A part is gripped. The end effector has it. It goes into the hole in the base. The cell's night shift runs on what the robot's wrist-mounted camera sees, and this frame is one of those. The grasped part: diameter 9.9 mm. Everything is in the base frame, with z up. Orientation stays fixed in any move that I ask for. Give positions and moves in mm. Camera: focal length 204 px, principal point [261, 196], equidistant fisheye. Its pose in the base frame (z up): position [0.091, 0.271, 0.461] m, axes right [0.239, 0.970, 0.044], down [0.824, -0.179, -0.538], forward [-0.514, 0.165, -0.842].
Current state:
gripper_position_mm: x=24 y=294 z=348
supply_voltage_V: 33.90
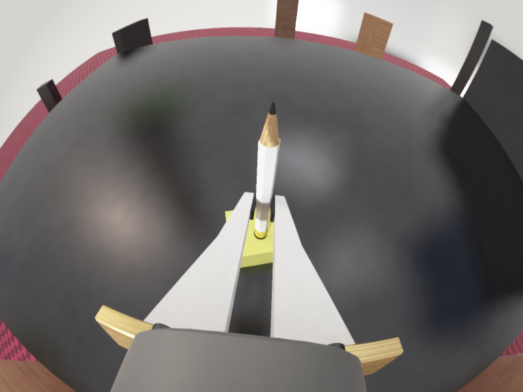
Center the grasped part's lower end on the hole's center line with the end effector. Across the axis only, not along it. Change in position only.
x=0 y=0 z=0
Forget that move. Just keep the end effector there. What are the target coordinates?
x=24 y=294 z=348
